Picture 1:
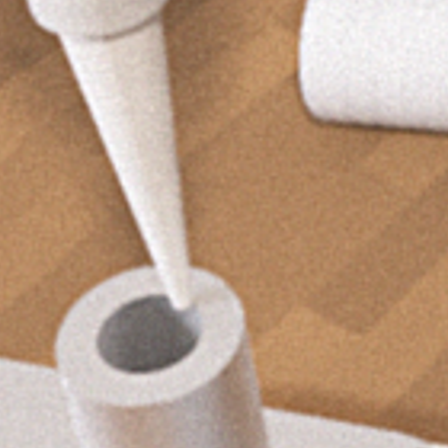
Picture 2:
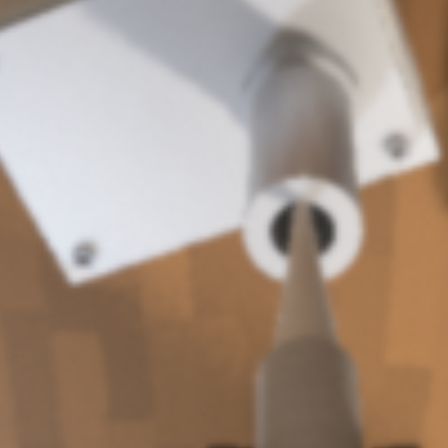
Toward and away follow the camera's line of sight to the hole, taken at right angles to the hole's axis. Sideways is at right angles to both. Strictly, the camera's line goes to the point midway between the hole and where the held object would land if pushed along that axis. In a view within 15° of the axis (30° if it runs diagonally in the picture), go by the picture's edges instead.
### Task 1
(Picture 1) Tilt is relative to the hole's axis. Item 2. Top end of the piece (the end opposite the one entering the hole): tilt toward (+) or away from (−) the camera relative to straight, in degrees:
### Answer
2°
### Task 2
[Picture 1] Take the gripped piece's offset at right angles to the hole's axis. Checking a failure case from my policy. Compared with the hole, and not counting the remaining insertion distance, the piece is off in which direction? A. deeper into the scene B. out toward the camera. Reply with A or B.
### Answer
A
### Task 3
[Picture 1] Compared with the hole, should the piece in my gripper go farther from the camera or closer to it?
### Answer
It should go closer to the camera.
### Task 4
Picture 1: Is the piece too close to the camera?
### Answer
No.
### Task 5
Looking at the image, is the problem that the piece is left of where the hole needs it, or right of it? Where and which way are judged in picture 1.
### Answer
It's right of it.
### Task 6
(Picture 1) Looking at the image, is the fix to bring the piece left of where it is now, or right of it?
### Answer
The fix is to bring it left.
